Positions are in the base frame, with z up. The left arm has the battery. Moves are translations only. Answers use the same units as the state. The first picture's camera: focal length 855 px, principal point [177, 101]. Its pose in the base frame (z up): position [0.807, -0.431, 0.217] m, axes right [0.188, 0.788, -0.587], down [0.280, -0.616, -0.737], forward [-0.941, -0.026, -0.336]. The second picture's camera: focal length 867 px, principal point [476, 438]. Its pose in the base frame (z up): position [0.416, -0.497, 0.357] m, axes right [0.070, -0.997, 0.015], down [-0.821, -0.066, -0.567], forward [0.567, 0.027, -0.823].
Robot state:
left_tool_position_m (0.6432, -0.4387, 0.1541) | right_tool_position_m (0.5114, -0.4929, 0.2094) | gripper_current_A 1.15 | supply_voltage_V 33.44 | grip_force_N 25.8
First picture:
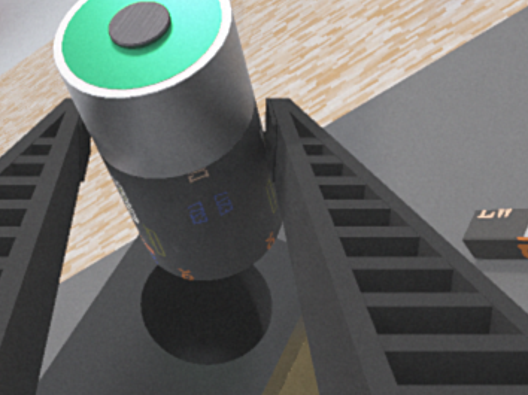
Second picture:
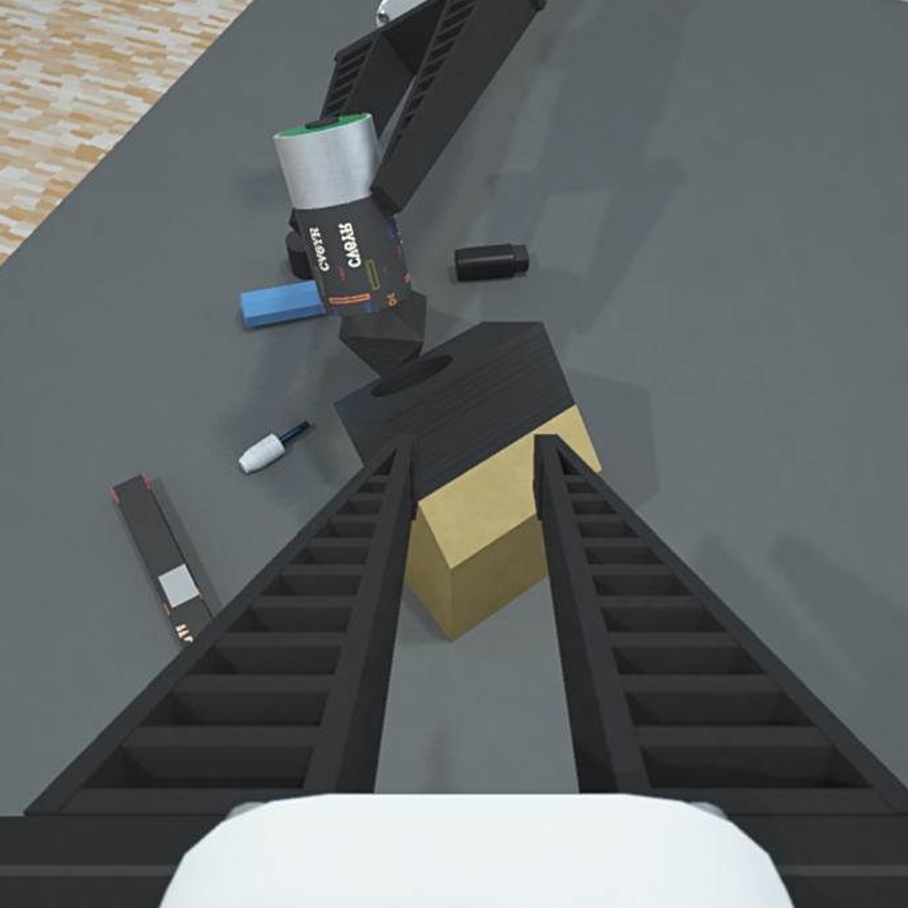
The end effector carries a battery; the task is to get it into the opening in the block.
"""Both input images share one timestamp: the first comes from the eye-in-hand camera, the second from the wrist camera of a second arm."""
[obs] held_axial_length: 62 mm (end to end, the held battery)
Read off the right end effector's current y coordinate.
-0.4929
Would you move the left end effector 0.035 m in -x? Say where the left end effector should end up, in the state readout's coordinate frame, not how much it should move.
(0.6082, -0.4387, 0.1541)
